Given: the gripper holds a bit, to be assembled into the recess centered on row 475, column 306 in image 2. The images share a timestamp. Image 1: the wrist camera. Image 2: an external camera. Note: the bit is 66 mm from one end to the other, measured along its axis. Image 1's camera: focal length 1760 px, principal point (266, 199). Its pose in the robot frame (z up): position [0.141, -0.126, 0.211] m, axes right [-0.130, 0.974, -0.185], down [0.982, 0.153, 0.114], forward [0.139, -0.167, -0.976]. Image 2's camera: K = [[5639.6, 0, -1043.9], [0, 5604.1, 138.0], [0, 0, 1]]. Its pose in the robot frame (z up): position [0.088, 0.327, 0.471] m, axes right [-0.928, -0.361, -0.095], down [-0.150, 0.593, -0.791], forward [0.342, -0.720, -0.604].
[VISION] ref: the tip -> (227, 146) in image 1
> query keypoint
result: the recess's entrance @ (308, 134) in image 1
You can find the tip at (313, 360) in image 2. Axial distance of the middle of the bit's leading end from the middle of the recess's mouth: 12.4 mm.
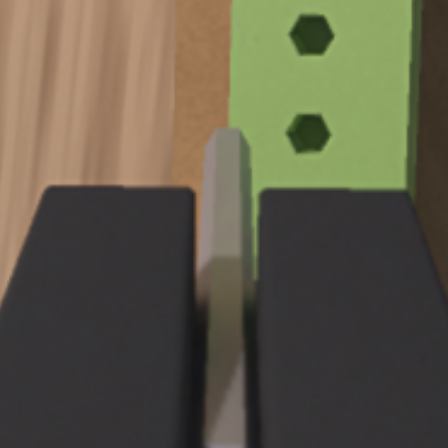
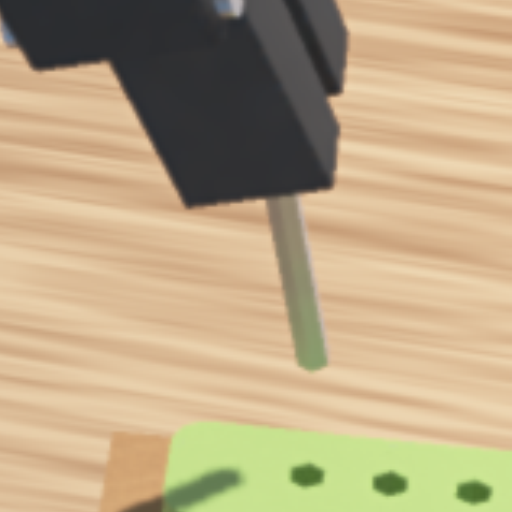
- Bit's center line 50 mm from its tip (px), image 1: (225, 357)
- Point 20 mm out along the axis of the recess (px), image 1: (268, 154)
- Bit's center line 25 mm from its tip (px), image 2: (285, 213)
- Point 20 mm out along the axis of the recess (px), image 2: (315, 335)
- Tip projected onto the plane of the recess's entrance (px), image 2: (308, 446)
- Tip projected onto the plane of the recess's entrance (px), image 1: (255, 134)
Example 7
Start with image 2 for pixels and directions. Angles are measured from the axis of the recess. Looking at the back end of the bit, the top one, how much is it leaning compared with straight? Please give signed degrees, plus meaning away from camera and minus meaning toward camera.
-12°
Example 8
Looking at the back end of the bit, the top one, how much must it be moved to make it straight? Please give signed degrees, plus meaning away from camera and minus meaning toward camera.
+12°
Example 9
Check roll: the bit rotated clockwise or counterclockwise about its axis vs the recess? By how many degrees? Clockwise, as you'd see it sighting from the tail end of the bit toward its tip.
0°
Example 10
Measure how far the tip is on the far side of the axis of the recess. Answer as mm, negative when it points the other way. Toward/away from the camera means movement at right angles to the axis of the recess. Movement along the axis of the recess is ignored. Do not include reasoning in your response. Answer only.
4.9
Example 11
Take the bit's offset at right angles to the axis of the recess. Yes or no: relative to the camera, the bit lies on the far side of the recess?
Yes
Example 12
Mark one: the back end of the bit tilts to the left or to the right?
left
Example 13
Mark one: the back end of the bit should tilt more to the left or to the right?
right
